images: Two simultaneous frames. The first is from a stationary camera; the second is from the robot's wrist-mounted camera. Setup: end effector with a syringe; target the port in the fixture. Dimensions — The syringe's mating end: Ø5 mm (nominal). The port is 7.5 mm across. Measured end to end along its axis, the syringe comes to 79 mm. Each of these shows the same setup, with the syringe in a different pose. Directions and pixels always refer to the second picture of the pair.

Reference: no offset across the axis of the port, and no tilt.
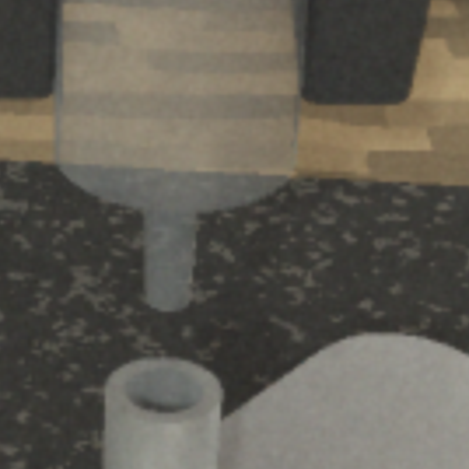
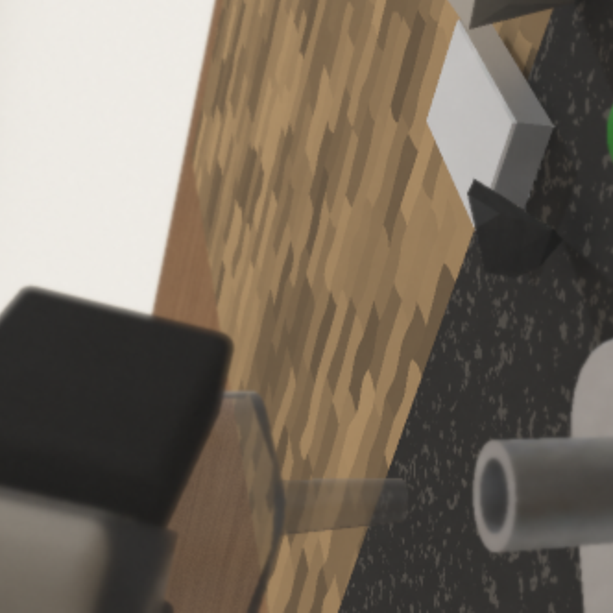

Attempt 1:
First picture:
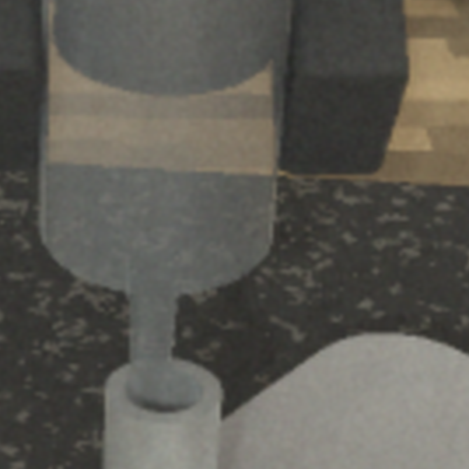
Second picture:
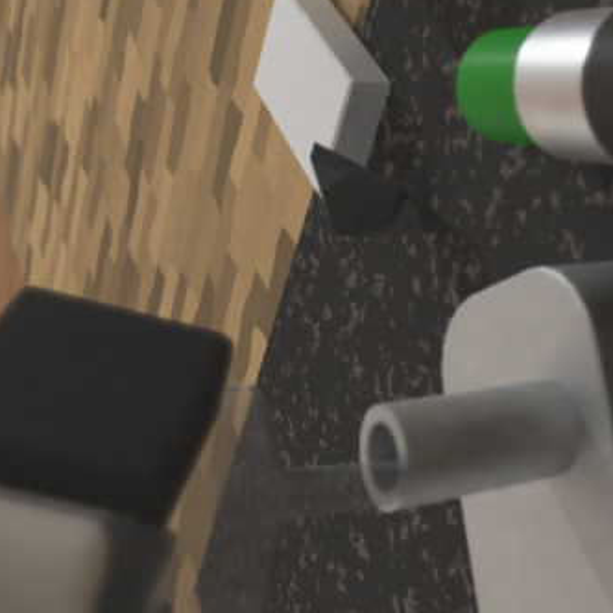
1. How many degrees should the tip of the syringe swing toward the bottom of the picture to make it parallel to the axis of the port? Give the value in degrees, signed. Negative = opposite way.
-4
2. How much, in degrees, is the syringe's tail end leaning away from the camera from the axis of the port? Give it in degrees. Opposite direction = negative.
3
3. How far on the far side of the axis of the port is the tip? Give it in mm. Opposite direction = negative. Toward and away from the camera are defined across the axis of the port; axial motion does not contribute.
-4.0

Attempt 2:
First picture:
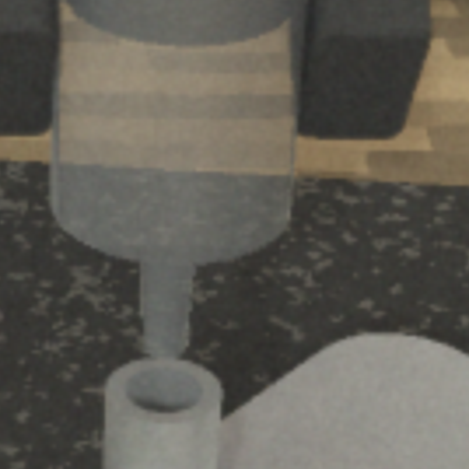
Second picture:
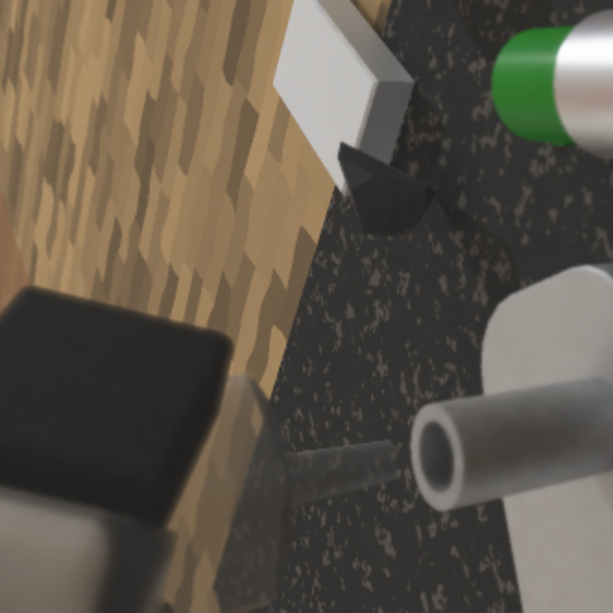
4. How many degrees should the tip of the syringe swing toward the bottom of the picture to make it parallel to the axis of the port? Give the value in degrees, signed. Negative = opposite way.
0
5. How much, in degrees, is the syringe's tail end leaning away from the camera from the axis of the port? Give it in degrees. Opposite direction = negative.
0
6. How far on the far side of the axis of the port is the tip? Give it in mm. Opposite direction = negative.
0.3

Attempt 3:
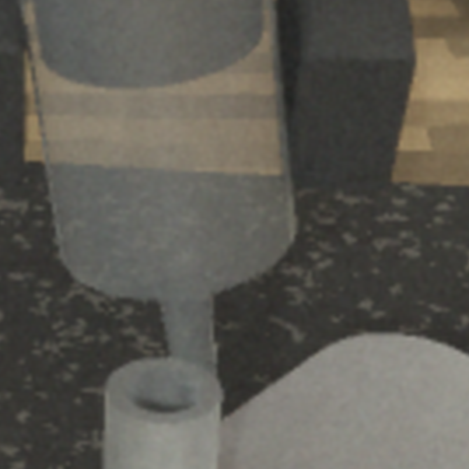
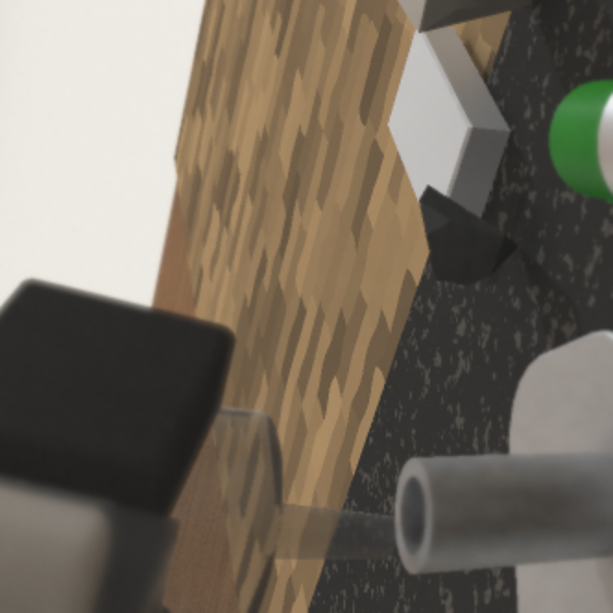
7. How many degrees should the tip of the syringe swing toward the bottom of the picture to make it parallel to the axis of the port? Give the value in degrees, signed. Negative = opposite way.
-6
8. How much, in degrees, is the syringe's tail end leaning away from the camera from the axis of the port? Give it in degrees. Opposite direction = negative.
-6
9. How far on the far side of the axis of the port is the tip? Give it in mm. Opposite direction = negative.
2.1

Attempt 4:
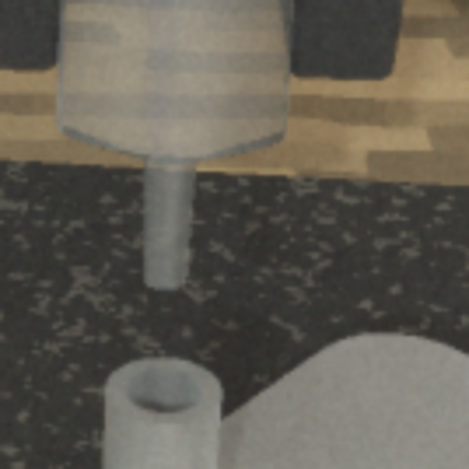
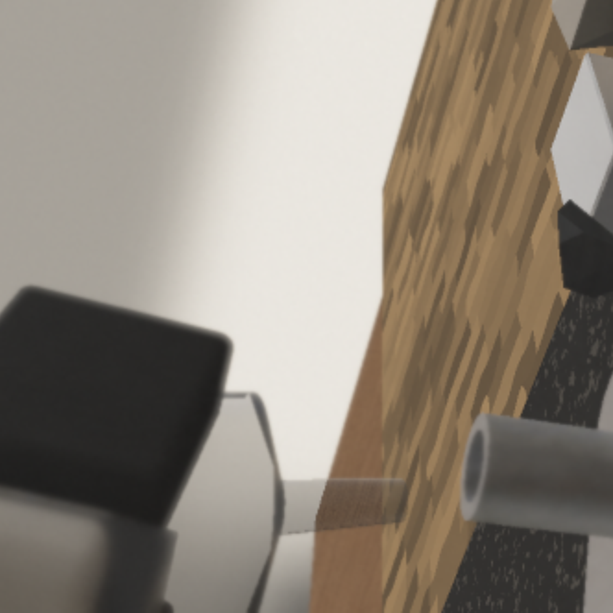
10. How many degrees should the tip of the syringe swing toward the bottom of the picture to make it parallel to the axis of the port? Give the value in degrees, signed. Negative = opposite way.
9
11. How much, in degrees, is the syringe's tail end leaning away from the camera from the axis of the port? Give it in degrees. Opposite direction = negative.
-9
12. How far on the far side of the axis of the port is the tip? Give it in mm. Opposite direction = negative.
-4.7
